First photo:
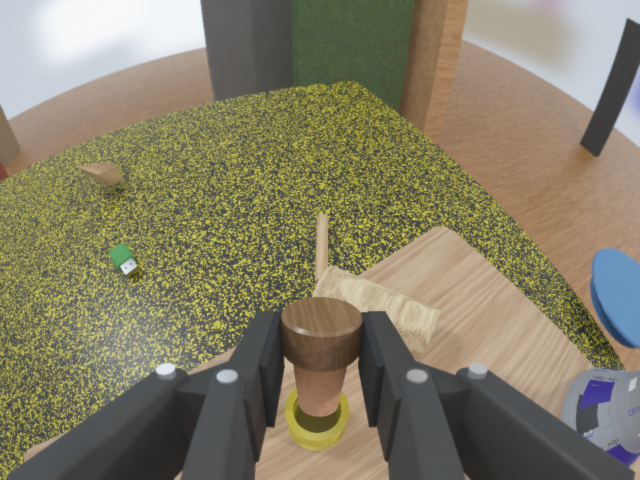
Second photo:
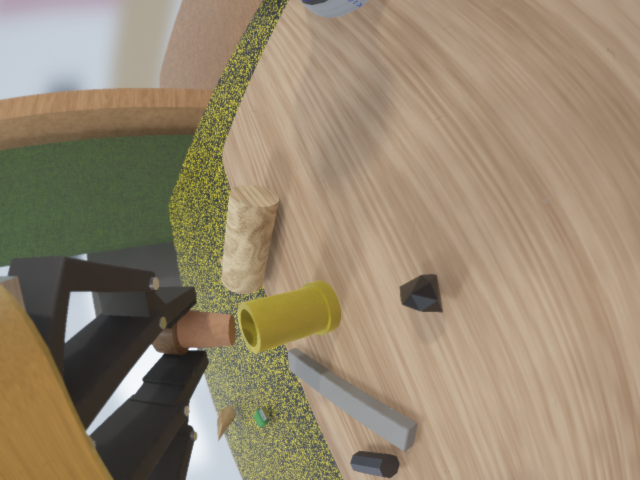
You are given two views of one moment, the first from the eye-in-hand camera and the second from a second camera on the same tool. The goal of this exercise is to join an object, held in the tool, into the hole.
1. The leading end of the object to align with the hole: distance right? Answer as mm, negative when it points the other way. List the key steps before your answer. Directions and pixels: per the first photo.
Leading end at (318, 402), hole at (317, 409)
Gap along the axis ≈ 8.1 mm
Pushed straight in, it lands at (318, 406)
Its miss has a component of 1.2 px right
Scale that way ≈ 2.45 px/mm
Offset = 1.2 / 2.45 = 0.5 mm
=> -0.5
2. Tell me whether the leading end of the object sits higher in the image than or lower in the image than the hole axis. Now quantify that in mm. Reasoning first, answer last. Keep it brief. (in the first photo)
Leading end at (318, 402), hole at (317, 409)
Gap along the axis ≈ 8.1 mm
Pushed straight in, it lands at (318, 406)
Its miss has a component of 3.3 px up in the image
Scale that way ≈ 2.3 px/mm
Offset = 3.3 / 2.3 = 1.4 mm
=> higher, 1.4 mm
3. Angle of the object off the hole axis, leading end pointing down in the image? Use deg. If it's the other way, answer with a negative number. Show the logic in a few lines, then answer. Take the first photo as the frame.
Leading end at (318, 402)
30 mm back along its center line: (321, 339)
If it were straight, that would be at (319, 382)
The difference has a component of 48.8 px up in the image
At about 2.9 px/mm, that's 48.8 / 2.9 = 16.8 mm
Its back end leans asin(16.8 / 30) = 34° that way, so its leading end points down in the image
=> 34
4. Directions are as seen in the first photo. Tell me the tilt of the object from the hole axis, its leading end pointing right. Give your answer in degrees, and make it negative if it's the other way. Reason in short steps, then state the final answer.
Leading end at (318, 402)
30 mm back along its center line: (321, 339)
If it were straight, that would be at (319, 382)
The difference has a component of 2.0 px right
At about 3.15 px/mm, that's 2.0 / 3.15 = 0.6 mm
Its back end leans asin(0.6 / 30) = 1° that way, so its leading end points left
=> -1
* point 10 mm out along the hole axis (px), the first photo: (317, 405)
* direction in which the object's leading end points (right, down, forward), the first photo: [-0.03, 0.97, 0.26]
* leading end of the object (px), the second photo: (232, 330)
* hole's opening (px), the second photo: (248, 328)
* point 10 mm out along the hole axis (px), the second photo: (229, 333)
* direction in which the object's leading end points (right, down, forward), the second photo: [1.00, -0.03, 0.05]
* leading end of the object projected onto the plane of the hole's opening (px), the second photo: (247, 326)
